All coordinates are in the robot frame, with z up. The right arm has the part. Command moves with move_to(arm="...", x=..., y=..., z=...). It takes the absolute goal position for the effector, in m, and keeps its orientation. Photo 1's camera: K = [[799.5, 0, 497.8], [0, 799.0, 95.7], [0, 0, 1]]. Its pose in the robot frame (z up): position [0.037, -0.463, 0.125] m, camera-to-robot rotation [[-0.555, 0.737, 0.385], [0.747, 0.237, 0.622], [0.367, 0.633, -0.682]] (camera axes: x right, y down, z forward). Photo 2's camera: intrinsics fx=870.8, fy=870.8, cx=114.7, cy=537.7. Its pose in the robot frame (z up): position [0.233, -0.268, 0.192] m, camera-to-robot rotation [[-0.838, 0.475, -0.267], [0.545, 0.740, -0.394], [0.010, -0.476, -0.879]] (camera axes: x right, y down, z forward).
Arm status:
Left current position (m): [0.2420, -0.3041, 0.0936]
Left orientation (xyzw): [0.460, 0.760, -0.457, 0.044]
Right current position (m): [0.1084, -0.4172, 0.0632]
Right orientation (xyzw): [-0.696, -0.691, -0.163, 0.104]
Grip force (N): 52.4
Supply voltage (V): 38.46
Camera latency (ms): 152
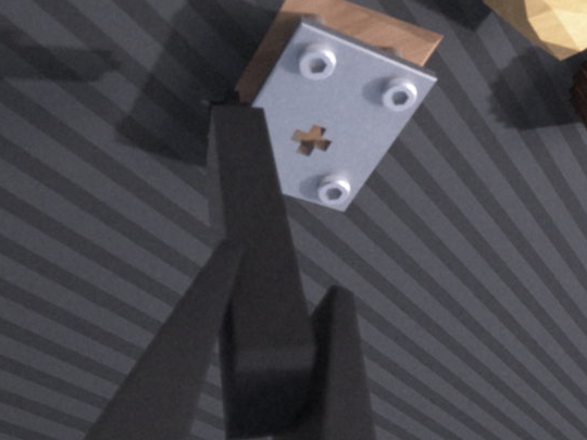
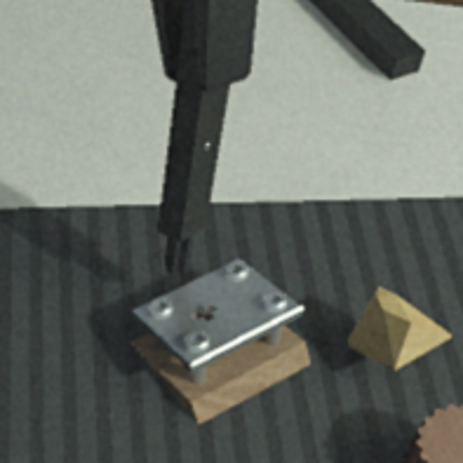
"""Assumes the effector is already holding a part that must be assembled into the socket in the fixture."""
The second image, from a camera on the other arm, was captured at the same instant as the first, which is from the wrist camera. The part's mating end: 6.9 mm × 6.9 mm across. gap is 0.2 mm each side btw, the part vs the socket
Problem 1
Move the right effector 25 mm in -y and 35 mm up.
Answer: move_to(arm="right", x=0.1084, y=-0.4422, z=0.0982)

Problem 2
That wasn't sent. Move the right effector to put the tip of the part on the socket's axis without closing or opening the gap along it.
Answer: move_to(arm="right", x=0.1116, y=-0.4001, z=0.0661)
